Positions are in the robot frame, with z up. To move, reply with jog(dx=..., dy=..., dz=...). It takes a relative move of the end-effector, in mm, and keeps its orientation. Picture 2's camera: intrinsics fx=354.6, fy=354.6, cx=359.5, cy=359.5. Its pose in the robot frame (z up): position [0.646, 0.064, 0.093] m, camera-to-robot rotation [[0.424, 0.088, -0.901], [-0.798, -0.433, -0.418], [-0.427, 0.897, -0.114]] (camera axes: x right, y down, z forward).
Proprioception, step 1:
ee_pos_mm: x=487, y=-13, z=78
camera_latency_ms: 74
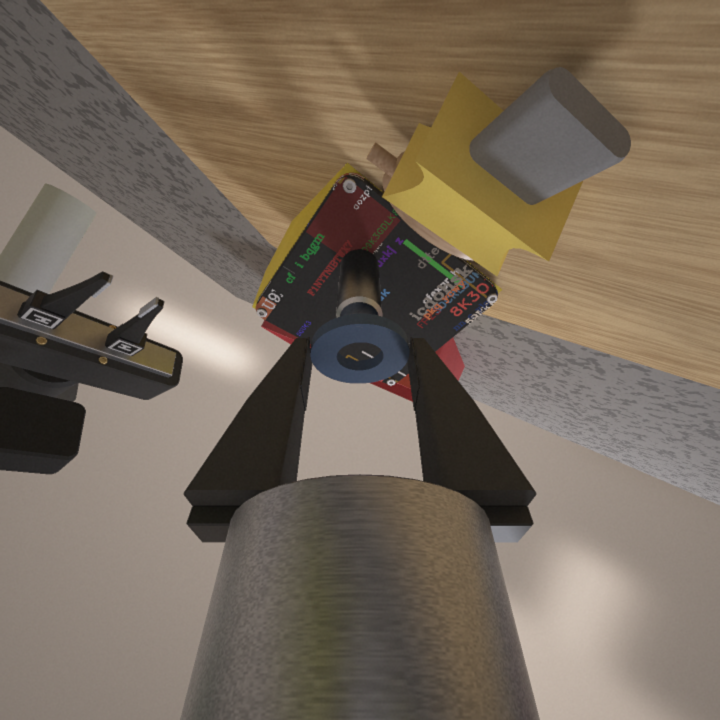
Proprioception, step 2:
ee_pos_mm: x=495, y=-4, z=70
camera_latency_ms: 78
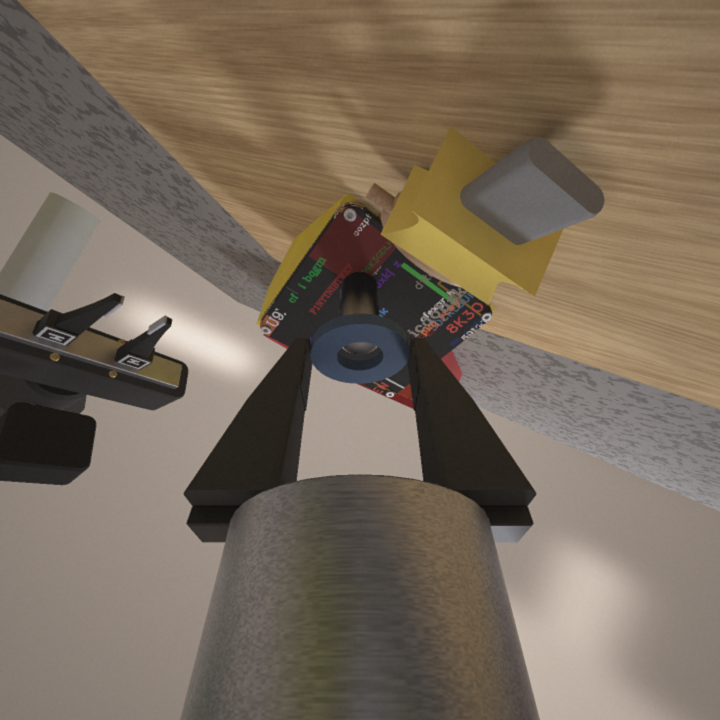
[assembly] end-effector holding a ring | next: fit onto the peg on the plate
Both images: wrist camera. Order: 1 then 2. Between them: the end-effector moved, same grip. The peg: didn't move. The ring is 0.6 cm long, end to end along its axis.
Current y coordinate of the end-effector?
-4
